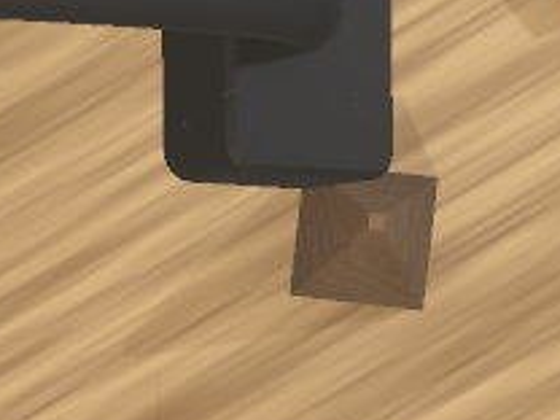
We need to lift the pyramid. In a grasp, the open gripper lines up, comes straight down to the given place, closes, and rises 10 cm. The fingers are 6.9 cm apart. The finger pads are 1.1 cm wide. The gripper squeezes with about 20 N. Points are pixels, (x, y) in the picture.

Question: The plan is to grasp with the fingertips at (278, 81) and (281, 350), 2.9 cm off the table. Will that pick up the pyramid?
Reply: No
